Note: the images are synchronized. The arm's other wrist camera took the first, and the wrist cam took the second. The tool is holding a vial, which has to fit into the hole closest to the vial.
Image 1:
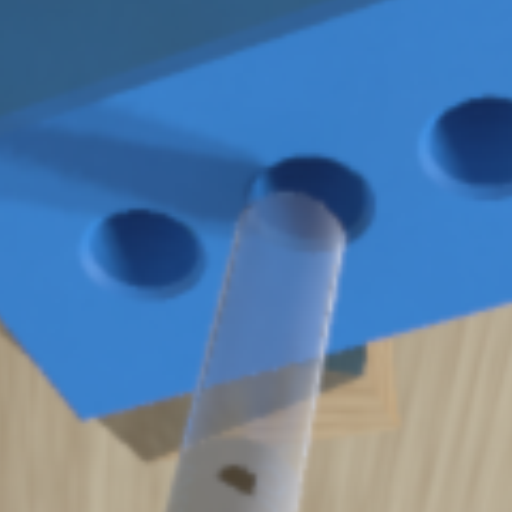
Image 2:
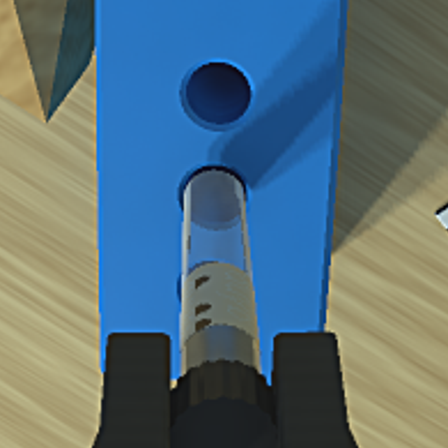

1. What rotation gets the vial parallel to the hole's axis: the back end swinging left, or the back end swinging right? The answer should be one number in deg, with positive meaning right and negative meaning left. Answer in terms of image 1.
4
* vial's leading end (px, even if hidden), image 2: (214, 196)
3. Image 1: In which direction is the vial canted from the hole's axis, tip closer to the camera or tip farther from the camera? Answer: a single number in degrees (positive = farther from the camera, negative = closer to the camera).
7
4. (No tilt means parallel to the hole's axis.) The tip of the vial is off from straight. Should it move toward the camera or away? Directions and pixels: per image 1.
toward
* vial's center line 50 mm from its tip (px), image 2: (219, 338)
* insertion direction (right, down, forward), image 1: [0.11, -0.69, 0.71]
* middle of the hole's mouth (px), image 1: (308, 204)
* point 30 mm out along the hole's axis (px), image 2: (191, 271)
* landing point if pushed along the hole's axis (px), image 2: (216, 188)
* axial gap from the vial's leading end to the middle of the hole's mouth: 3.7 mm
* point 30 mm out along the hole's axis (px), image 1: (291, 425)
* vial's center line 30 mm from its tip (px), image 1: (248, 429)
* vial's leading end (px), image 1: (290, 232)
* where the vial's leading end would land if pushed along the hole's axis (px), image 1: (293, 207)
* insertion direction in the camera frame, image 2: [0.14, -0.34, 0.93]
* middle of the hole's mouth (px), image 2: (215, 196)
